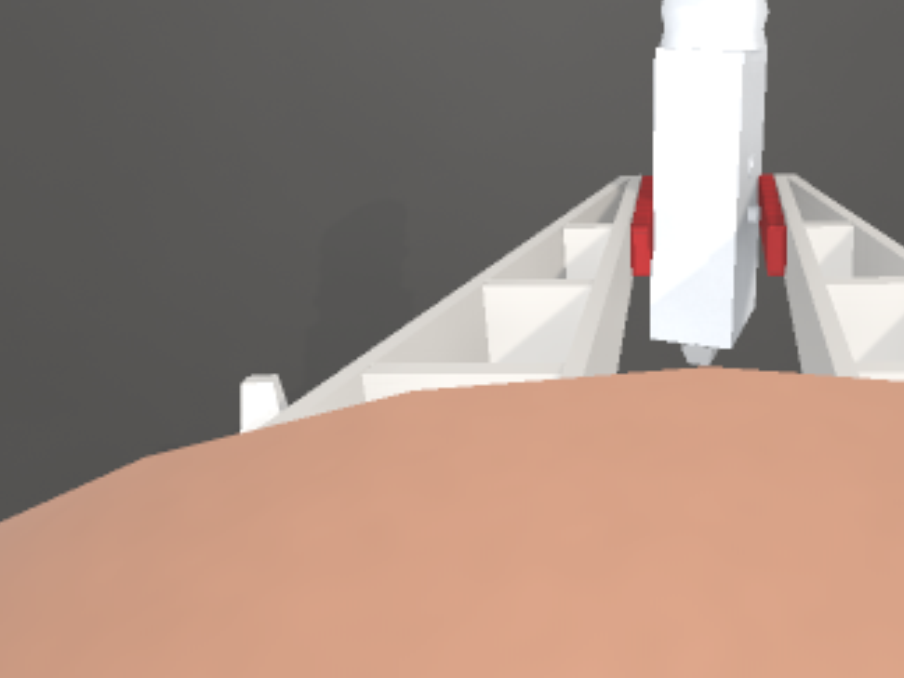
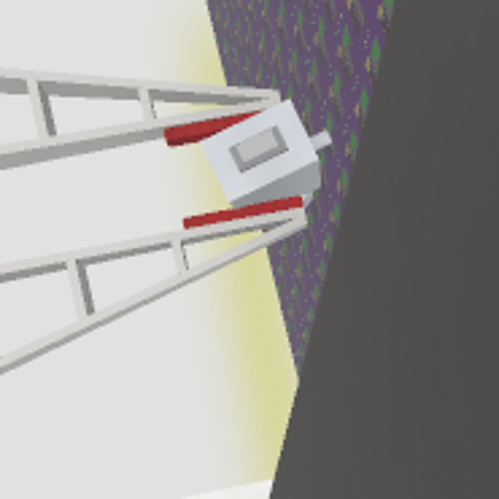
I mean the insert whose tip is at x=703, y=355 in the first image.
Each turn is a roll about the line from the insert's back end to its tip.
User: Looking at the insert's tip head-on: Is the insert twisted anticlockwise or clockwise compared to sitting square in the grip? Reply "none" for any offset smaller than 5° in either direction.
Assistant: anticlockwise

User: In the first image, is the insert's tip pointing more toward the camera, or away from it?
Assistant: away

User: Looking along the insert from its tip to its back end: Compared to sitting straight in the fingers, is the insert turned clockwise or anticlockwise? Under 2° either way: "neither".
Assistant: anticlockwise
